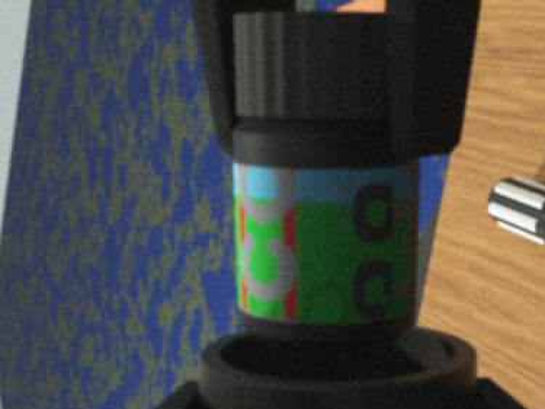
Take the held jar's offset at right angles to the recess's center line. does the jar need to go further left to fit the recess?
no
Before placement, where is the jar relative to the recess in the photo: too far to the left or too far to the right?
It's too far to the left.
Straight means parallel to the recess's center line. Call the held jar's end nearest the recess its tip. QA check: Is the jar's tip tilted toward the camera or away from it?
The tip is tilted 2° away from the camera.
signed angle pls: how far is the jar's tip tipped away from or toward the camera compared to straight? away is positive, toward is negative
+2°
